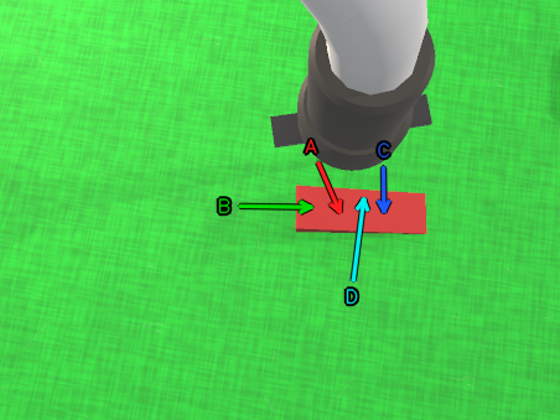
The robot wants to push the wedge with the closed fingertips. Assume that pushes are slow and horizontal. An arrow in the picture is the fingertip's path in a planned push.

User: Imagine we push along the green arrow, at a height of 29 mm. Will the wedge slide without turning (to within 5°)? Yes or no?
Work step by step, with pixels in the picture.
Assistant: The push goes from (240, 206) to (310, 207).
In the picture, it goes mostly right.
The center of mass is at (343, 211).
The push's line passes through the center of mass.
Pushing right, through the center of mass, slides it with almost no turn.
Answer: Yes
